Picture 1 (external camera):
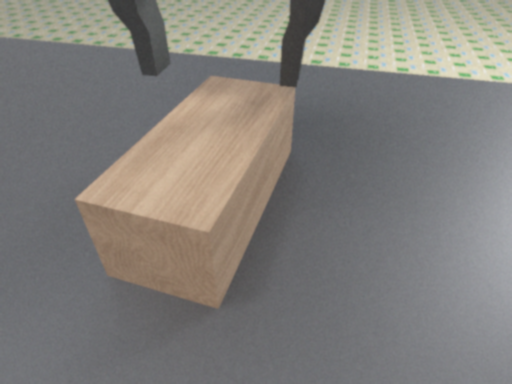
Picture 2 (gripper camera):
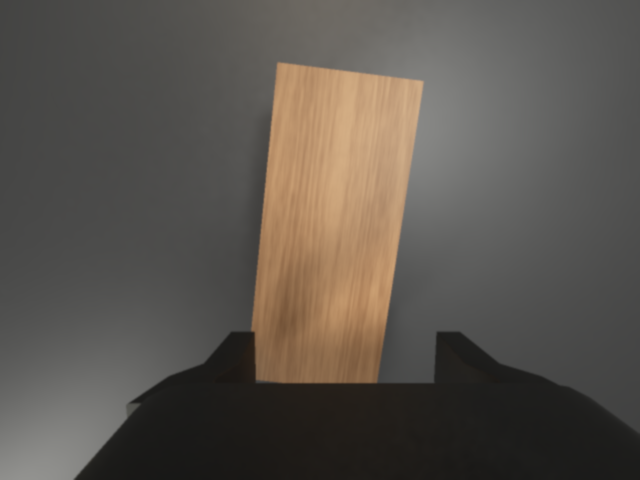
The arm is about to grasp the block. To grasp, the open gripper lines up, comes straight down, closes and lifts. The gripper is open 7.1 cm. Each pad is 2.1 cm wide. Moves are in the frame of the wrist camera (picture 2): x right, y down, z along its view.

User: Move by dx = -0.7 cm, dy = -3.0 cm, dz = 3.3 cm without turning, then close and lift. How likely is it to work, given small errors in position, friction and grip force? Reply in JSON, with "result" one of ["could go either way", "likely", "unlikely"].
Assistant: {"result": "likely"}

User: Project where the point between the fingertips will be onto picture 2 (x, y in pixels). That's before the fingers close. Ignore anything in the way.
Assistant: (326, 271)

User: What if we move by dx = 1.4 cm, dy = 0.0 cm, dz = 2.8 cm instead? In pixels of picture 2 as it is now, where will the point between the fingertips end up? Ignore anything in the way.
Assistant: (370, 335)

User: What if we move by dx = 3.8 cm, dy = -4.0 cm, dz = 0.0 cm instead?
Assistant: (440, 256)

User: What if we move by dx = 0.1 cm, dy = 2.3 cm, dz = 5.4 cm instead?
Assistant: (339, 361)

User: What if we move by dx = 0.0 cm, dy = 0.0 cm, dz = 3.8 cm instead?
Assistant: (339, 329)

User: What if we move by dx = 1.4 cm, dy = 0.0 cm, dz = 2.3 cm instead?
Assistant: (370, 338)

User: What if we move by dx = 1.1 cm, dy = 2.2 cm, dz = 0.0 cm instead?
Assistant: (372, 413)

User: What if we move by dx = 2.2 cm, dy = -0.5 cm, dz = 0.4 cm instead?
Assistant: (397, 339)
